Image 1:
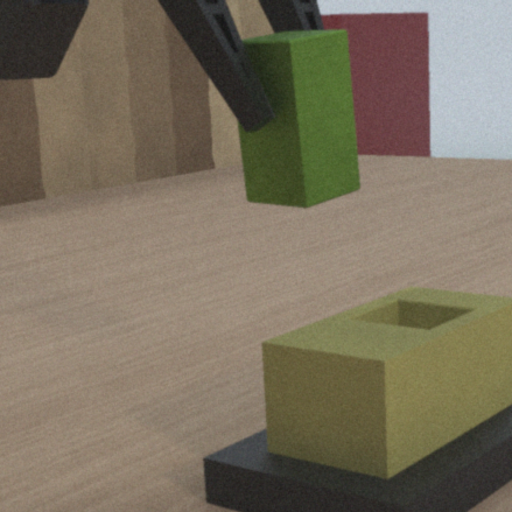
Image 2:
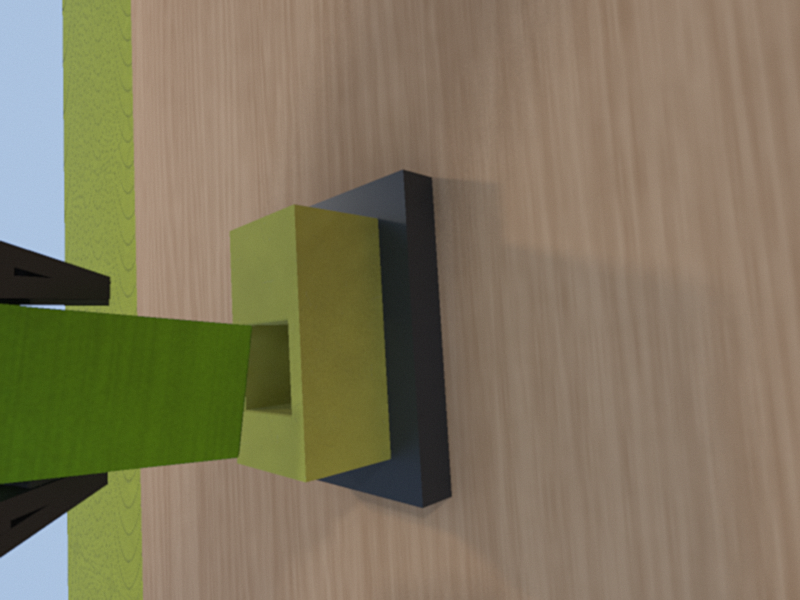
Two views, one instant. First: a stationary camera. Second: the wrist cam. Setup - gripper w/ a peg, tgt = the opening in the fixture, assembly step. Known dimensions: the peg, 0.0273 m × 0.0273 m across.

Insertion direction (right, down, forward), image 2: [0.72, 0.01, 0.70]
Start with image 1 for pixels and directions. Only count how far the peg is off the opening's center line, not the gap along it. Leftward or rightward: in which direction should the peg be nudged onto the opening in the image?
Rightward
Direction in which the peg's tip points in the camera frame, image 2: [0.72, 0.11, 0.69]
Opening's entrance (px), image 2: (264, 367)
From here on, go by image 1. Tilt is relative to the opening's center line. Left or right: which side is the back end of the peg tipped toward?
Left
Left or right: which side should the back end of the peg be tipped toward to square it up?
Right
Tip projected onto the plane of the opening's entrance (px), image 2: (343, 370)
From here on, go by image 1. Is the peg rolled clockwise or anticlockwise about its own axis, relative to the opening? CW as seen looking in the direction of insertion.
Clockwise
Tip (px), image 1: (304, 196)
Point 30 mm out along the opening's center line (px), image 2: (173, 375)
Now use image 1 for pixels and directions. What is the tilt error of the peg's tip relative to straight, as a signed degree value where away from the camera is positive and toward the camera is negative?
+5°
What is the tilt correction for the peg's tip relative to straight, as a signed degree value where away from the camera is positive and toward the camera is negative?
-5°
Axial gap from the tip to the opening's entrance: 35.9 mm
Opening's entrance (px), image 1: (412, 313)
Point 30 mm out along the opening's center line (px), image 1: (410, 221)
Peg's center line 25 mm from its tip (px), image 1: (296, 122)
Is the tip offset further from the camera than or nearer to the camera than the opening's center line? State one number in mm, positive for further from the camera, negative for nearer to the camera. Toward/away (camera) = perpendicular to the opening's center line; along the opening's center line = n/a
24.9
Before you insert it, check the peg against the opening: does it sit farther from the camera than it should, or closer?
Farther
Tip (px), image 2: (218, 383)
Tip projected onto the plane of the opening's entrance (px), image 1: (308, 299)
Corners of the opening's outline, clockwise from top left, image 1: (347, 318), (397, 299), (475, 308), (428, 329)
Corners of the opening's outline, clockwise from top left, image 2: (241, 325), (287, 319), (291, 415), (244, 410)
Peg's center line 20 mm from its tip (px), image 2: (122, 383)
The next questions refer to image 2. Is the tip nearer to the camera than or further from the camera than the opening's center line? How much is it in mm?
42.5 mm nearer
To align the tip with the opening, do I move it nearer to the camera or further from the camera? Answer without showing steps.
Further
